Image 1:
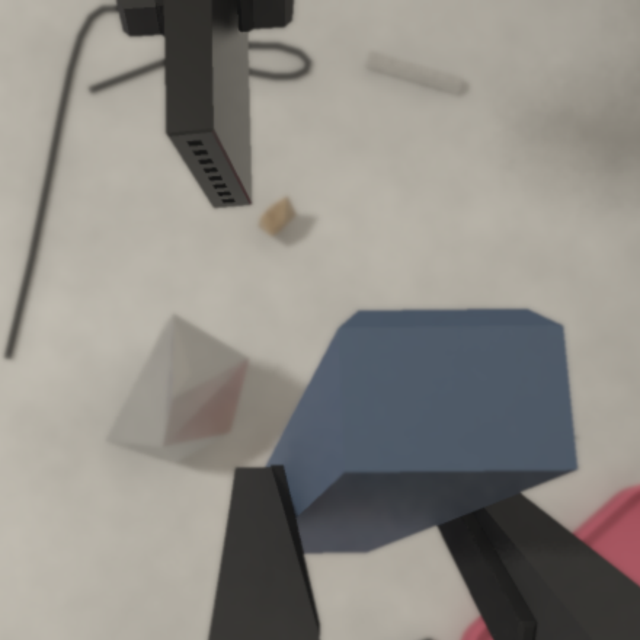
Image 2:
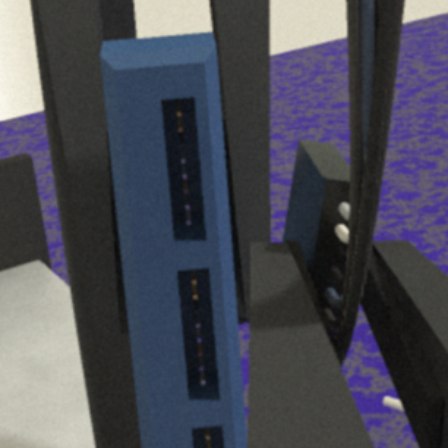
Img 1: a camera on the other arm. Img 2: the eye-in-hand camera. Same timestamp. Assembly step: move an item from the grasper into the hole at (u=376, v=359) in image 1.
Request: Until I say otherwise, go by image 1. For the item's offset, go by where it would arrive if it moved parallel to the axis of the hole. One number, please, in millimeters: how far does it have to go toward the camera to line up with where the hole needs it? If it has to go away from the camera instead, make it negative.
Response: +1 mm
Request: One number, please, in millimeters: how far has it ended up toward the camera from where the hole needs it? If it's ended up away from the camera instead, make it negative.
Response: -1 mm
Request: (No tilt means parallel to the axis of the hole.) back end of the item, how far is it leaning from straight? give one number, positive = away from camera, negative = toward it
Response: -4°
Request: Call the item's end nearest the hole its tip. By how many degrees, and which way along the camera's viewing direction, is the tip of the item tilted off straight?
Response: 4° away from the camera
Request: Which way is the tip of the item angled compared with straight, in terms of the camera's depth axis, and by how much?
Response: Away from the camera, 4°
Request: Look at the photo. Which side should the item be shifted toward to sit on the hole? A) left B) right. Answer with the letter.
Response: B
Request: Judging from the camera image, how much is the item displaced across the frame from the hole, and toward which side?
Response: 18 mm toward the left
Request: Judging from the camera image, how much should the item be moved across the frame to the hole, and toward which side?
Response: 18 mm toward the right
